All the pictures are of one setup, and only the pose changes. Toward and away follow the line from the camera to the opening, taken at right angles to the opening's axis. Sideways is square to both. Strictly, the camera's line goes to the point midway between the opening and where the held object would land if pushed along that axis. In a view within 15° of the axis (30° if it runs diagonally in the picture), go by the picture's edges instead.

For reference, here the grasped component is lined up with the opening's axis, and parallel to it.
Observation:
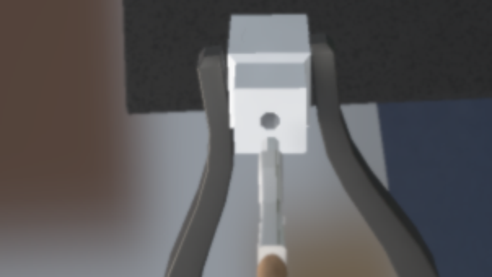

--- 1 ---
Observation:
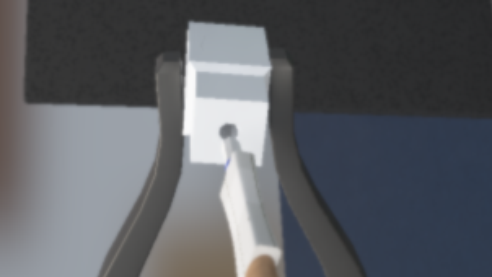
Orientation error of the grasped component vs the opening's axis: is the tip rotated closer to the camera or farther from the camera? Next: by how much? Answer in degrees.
closer, 0.3°

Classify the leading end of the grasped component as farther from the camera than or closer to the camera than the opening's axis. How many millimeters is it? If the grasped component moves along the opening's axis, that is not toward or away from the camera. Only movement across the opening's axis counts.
closer, 2.4 mm

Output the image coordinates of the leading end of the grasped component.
(230, 144)

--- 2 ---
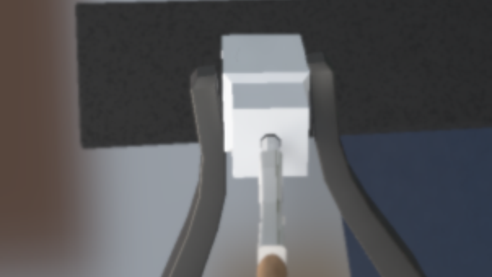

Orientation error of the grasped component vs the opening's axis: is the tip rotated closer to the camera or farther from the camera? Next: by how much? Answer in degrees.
closer, 1.8°

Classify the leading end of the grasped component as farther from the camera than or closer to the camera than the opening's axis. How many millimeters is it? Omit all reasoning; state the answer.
0.0 mm

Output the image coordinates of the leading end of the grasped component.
(270, 143)

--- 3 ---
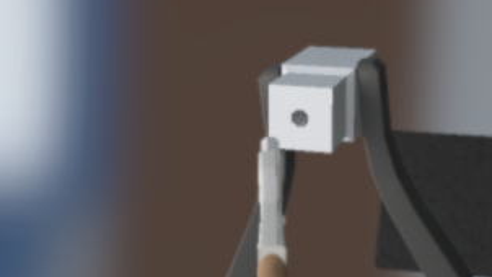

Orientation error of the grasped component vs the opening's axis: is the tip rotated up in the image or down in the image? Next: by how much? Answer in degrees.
up, 11.0°

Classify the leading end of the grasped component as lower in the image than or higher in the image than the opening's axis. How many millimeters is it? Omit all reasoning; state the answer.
higher, 2.2 mm

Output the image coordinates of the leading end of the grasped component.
(270, 143)

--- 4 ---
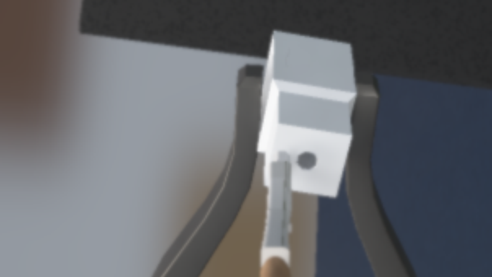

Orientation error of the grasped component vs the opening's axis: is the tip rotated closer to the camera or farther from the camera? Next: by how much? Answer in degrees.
farther, 7.1°

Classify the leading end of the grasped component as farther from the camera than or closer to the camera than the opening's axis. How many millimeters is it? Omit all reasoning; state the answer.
closer, 1.0 mm

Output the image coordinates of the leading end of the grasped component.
(281, 158)

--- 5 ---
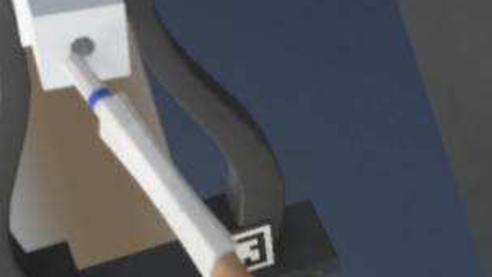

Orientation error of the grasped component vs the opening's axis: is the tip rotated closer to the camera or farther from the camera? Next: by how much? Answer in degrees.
closer, 19.2°

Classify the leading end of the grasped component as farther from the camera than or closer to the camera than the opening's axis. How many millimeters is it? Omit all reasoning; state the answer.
farther, 1.1 mm

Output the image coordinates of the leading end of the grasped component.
(71, 60)

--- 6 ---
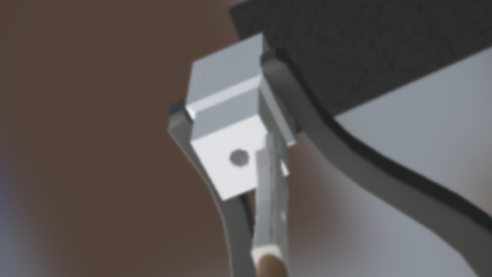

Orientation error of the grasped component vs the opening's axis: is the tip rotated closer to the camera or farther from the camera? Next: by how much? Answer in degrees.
closer, 0.9°

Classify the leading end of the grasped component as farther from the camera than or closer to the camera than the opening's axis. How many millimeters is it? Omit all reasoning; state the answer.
closer, 5.3 mm

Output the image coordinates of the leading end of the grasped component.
(271, 140)

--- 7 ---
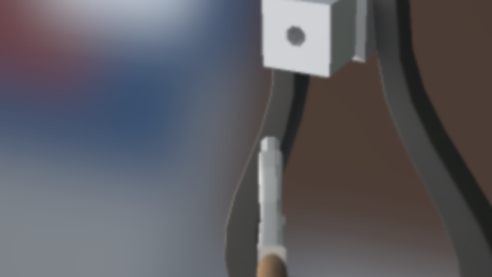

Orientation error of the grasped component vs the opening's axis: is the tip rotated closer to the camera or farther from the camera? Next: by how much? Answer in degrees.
farther, 19.5°

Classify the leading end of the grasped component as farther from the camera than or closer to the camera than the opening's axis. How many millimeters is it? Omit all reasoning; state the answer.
farther, 11.2 mm

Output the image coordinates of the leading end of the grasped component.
(270, 143)
